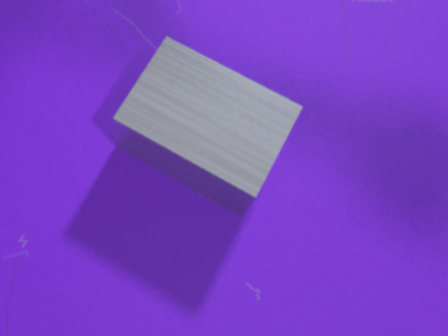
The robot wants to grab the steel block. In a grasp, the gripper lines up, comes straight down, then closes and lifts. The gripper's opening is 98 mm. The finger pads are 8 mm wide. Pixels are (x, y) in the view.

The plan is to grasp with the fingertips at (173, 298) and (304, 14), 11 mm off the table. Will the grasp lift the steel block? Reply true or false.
true
